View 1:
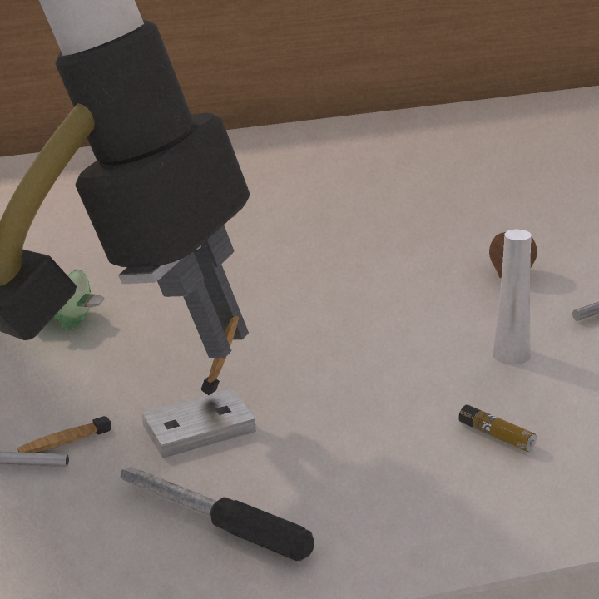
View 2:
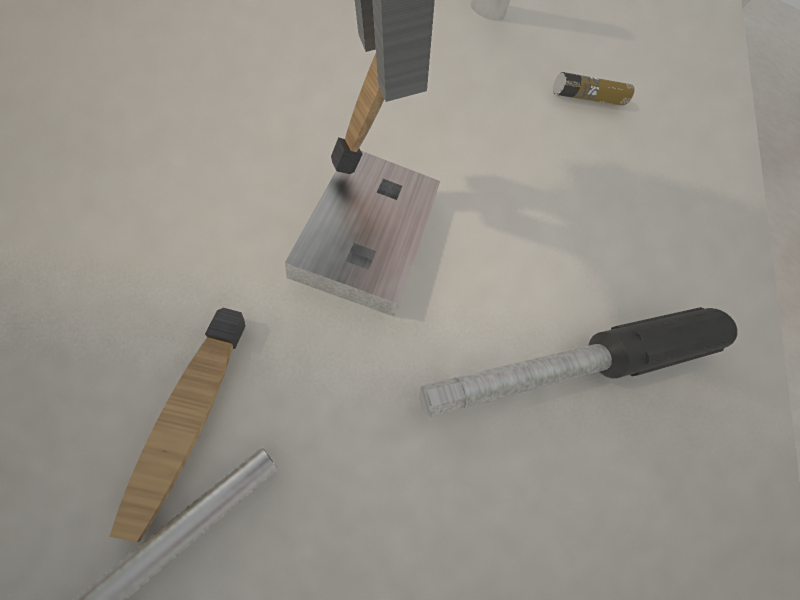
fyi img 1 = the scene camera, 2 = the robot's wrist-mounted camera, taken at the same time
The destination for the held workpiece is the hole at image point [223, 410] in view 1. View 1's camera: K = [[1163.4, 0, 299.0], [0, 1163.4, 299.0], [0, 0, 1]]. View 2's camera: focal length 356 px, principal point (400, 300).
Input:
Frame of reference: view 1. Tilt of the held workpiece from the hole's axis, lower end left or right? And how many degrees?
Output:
21° left
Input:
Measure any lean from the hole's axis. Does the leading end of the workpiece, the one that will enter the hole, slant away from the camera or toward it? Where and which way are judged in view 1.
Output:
away
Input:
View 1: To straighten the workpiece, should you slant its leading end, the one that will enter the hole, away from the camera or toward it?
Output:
toward
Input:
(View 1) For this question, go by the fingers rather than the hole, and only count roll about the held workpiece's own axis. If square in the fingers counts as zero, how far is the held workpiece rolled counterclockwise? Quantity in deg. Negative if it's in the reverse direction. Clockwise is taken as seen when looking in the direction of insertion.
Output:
-4
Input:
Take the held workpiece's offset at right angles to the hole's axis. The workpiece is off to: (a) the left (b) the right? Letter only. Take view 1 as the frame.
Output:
a
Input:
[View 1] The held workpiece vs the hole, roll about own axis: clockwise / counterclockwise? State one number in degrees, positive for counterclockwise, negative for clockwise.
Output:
36
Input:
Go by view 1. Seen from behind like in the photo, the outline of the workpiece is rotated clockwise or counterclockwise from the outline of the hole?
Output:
counterclockwise
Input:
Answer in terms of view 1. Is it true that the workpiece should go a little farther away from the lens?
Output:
No
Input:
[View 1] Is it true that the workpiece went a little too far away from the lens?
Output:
Yes
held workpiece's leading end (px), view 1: (207, 391)
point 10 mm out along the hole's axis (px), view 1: (221, 395)
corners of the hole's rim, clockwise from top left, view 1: (214, 408), (227, 405), (231, 411), (219, 415)
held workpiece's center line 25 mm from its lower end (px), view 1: (220, 357)
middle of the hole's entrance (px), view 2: (389, 189)
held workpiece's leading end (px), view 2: (340, 168)
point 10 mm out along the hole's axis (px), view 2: (395, 166)
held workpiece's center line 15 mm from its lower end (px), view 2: (358, 126)
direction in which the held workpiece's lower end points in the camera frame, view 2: [-0.47, 0.61, 0.64]
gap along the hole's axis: 3.5 mm
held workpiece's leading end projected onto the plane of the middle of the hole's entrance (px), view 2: (340, 176)
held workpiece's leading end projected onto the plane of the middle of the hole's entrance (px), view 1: (208, 396)
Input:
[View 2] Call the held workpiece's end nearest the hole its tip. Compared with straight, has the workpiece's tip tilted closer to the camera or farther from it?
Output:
Closer to the camera.
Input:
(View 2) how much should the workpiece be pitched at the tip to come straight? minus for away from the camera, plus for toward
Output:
-16°
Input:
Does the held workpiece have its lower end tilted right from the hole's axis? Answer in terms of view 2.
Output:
no
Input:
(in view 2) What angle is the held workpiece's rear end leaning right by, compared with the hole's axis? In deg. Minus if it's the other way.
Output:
15
